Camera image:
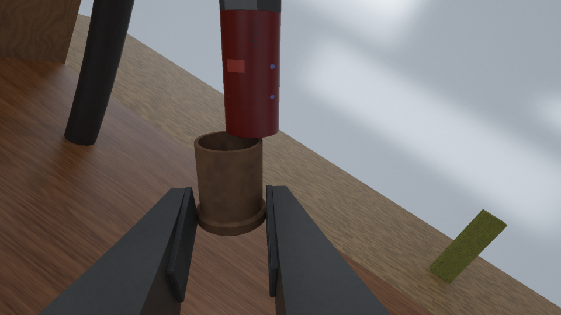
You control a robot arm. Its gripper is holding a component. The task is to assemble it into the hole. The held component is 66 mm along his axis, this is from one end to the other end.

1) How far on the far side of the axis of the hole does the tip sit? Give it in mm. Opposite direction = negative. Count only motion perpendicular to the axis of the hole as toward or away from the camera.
6
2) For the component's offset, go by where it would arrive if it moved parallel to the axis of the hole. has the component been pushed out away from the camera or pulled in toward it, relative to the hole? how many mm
pushed out away from the camera, 6 mm
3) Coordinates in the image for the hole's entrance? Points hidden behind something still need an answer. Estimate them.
(228, 140)
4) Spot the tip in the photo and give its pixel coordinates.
(252, 130)
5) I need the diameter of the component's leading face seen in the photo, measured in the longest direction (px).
53
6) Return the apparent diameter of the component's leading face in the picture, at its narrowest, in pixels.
15
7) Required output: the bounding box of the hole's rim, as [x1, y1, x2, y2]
[198, 131, 258, 150]
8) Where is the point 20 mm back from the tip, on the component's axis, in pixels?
(251, 71)
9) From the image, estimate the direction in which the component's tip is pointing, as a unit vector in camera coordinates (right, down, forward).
[-0.02, 0.93, 0.37]
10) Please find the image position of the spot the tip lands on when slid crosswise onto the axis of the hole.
(228, 136)
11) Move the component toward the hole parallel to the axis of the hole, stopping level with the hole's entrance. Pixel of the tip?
(252, 134)
